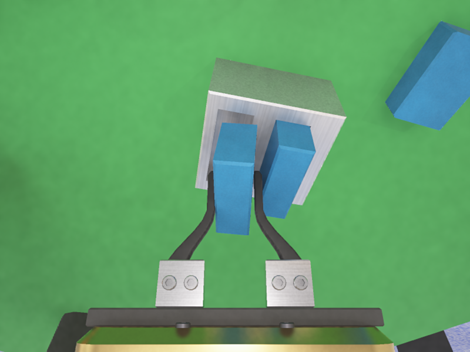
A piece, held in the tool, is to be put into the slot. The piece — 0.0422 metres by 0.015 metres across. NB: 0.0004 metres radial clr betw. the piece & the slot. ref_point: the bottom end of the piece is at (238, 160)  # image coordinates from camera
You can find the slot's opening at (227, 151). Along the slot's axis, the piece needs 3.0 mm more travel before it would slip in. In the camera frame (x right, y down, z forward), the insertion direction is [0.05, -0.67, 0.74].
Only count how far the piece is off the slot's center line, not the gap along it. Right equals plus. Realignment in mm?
-5 mm
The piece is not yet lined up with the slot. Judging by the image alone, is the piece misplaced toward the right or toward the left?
Toward the right
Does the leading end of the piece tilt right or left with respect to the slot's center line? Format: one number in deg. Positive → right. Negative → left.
3
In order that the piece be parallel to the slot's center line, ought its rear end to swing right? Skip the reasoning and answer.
yes
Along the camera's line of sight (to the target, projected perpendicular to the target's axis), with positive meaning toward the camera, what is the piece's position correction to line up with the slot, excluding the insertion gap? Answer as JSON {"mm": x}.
{"mm": 3}
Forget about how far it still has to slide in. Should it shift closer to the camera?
Yes
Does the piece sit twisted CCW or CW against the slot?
It sits twisted 10° CCW.
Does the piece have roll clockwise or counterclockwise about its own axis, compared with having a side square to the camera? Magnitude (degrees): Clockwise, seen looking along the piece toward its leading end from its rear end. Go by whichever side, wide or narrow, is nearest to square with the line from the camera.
5° counterclockwise
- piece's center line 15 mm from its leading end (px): (235, 182)
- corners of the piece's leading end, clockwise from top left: (224, 123), (255, 125), (250, 192), (225, 190)
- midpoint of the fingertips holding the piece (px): (235, 172)
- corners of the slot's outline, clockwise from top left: (217, 108), (254, 115), (235, 185), (205, 180)
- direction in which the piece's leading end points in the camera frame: [0.10, -0.66, 0.74]
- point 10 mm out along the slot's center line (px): (226, 164)
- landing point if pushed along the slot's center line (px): (239, 156)
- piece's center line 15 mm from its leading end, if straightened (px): (237, 182)
